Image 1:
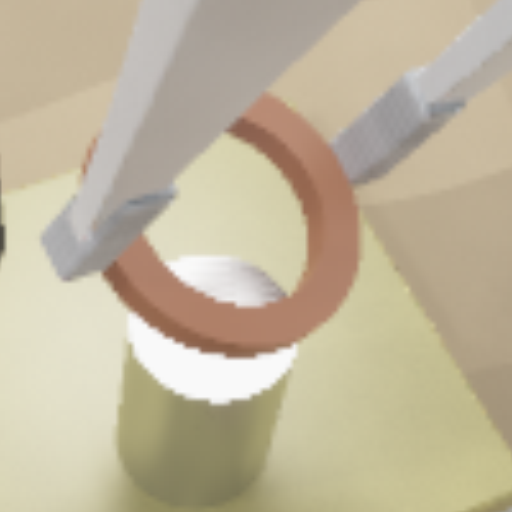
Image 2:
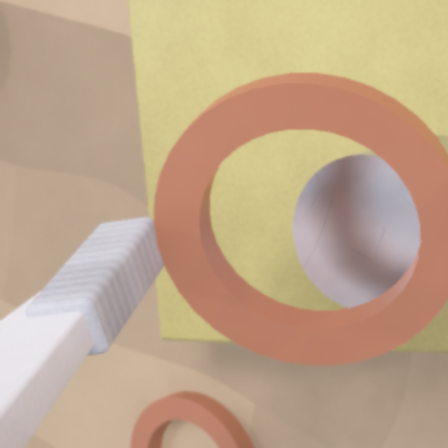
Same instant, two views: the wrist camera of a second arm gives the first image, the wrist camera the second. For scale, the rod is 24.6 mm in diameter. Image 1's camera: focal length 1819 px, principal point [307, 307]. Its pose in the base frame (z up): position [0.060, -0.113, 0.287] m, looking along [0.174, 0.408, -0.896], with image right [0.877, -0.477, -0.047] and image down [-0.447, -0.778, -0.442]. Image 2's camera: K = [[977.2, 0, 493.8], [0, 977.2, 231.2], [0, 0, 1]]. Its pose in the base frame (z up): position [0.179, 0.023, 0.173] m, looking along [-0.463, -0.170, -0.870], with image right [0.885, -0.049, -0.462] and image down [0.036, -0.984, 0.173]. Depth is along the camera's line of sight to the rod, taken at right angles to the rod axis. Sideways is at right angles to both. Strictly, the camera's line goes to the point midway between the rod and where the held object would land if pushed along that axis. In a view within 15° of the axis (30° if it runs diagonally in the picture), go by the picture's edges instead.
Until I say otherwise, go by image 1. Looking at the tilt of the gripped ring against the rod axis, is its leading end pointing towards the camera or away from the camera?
away

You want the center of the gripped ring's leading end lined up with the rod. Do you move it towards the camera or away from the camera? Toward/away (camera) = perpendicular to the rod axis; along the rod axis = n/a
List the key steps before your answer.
Image 1: leading end at [215, 221], rod at [214, 326]
Image 2: leading end at [316, 217], rod at [365, 234]
Let g be the gap along the axis, d the offset away from image 1's camera, and s the offset to the right in image 1
s ≈ -2.5 mm
In image 1 it looks 14.0 mm out along the axis: 0.53 g + 0.85 d + 0.01 s = 14.0
In image 2 it looks 4.9 mm out along the axis: 0.42 g - 0.78 d - 0.46 s = 4.9
Solving: g = 18.3 mm, d = 5.1 mm
=> towards

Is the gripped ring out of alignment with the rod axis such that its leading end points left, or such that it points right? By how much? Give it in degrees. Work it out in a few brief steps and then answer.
Leading end at [215, 221]
10 mm back along its center line: [247, 191]
If it were straight, that would be at [223, 179]
The difference has a component of 26.3 px right
At about 7.56 px/mm, that's 26.3 / 7.56 = 3.5 mm
Its tail end leans asin(3.5 / 10) = 20° that way, so its leading end points left
=> left, 20 degrees
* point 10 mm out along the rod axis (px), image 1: [221, 289]
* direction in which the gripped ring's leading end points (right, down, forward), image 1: [-0.47, 0.37, 0.80]
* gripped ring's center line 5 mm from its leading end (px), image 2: [310, 233]
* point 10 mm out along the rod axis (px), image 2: [338, 247]
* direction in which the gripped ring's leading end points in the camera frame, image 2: [0.00, -0.42, 0.91]
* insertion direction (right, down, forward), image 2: [0.26, -0.18, 0.95]
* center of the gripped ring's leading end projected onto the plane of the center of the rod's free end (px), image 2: [369, 197]
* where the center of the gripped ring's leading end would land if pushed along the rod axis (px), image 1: [202, 293]

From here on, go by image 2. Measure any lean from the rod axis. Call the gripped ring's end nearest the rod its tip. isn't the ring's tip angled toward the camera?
no

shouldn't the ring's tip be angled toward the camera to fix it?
yes
